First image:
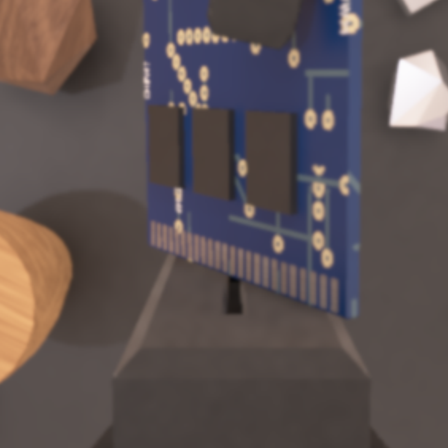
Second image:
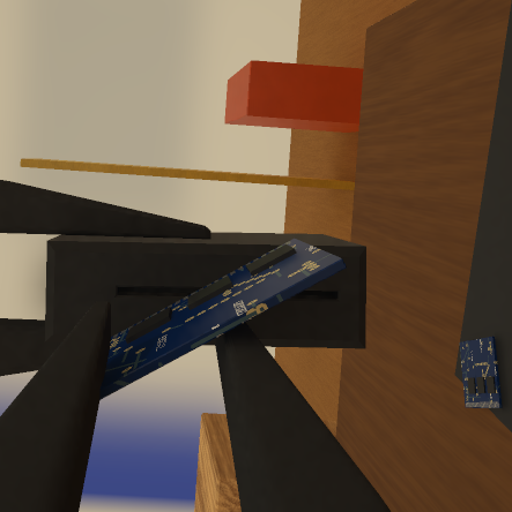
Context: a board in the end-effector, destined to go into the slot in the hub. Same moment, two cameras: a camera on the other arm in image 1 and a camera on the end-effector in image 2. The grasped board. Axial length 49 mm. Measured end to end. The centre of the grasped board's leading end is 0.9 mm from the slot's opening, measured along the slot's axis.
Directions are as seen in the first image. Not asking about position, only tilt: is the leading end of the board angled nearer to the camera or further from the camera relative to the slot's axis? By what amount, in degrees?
further, 2 deg
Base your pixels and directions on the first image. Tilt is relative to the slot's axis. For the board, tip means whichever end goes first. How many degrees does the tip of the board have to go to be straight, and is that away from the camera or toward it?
2°, toward the camera
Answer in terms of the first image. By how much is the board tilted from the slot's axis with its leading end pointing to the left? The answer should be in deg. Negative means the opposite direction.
0
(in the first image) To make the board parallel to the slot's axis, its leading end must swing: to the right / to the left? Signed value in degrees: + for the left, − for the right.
0
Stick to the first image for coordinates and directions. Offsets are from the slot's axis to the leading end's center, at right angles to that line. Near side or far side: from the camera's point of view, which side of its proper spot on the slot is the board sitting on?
Near side
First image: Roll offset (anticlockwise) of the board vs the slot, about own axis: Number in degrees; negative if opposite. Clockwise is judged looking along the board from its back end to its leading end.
+30
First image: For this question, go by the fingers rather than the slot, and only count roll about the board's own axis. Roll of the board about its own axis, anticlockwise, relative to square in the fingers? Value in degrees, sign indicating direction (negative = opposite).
+30
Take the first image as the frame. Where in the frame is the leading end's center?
[234, 275]
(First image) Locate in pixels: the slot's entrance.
[234, 273]
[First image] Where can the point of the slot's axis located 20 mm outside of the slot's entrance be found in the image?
[234, 125]
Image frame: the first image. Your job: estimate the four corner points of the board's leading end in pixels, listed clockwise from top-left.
[149, 246], [159, 245], [355, 316], [343, 318]
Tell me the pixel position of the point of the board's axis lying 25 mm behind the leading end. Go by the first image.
[233, 79]
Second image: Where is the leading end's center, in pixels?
[198, 293]
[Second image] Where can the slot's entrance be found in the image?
[227, 293]
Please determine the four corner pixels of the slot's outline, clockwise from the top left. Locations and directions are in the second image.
[118, 287], [337, 291], [337, 299], [118, 295]
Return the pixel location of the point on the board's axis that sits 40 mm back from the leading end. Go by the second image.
[201, 328]
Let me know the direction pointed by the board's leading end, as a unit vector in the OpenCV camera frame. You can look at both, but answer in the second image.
[0.05, 0.04, 1.00]
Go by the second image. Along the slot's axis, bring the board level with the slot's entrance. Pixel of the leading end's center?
[198, 293]
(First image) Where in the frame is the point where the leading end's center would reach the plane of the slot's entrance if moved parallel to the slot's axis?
[234, 282]
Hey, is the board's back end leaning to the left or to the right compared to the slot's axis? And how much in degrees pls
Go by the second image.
left, 2 deg
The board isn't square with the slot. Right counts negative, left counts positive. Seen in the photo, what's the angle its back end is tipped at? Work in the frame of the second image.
2°
